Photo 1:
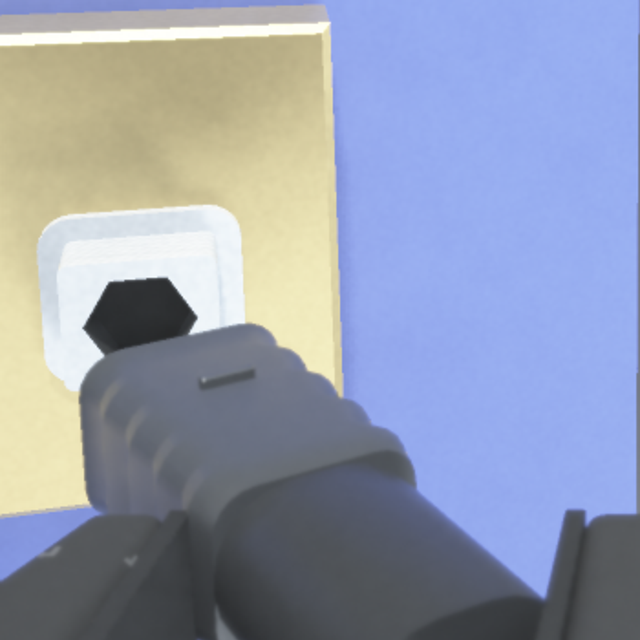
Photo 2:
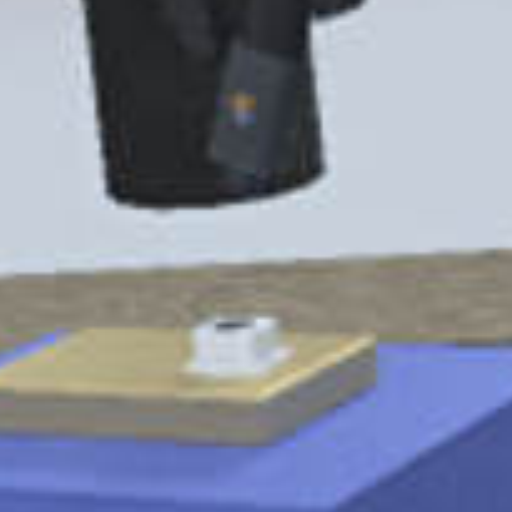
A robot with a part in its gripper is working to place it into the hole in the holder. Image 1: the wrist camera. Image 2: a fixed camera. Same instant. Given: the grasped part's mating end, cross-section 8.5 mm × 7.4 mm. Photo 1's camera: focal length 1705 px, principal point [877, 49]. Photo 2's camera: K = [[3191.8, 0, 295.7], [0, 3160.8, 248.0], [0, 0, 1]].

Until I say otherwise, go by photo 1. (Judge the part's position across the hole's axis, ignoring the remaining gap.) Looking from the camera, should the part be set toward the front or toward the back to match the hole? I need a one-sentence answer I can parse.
It should be set toward the back.
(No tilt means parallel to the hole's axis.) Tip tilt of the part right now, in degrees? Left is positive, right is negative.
+20°
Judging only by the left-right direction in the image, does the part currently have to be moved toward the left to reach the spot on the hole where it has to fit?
Yes
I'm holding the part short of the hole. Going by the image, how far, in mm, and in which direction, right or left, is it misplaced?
2 mm, right
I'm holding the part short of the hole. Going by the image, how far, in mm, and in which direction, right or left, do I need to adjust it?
2 mm, left
